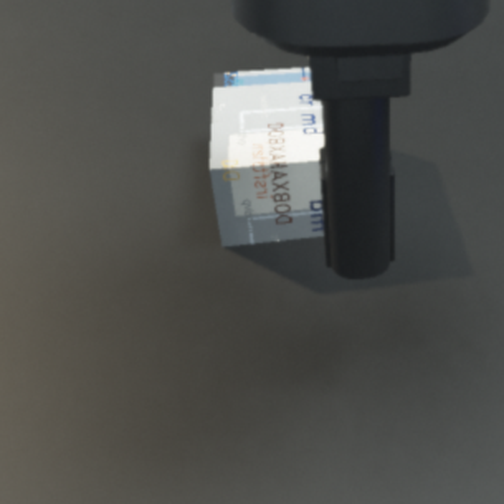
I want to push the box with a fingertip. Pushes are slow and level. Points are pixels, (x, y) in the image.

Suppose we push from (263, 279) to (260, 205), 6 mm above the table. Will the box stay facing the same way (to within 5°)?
No.
